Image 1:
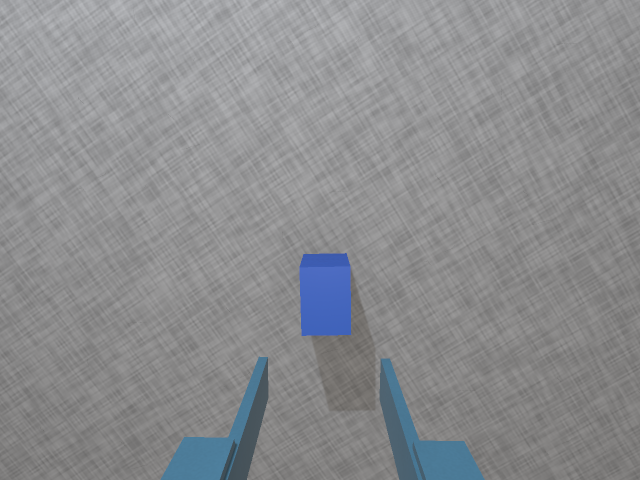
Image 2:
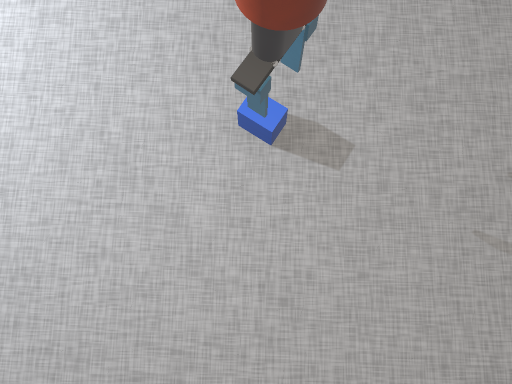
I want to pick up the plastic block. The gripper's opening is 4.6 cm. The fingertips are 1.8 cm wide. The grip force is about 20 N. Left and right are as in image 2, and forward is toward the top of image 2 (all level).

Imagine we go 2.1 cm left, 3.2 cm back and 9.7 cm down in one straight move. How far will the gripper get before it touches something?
About 7.1 cm
